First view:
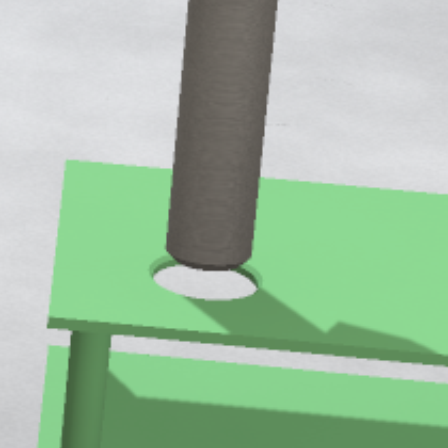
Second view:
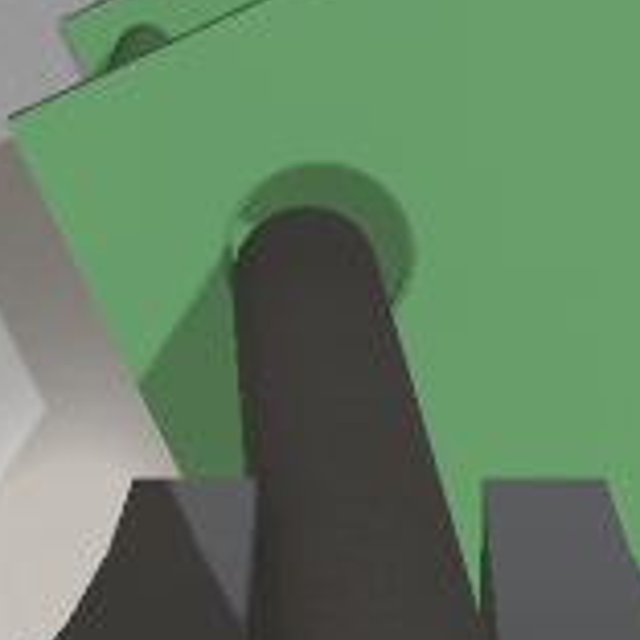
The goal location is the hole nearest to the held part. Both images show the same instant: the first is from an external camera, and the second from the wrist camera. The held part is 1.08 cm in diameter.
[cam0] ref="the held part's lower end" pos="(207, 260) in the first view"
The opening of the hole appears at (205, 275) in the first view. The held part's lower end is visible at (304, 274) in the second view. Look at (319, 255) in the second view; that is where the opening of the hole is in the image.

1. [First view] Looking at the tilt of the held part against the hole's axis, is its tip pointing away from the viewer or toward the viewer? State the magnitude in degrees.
6° toward
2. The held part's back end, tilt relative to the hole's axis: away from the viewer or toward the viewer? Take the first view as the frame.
away
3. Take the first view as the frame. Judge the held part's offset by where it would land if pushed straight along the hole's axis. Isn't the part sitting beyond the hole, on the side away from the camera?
No
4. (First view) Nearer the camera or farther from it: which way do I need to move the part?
Farther from it.
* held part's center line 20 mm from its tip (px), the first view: (222, 107)
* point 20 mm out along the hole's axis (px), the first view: (222, 128)
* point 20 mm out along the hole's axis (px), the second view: (311, 368)
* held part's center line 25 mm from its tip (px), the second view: (327, 404)
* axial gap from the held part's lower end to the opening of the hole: 2.6 mm
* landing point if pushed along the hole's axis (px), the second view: (305, 261)
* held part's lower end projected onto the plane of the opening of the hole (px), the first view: (205, 279)
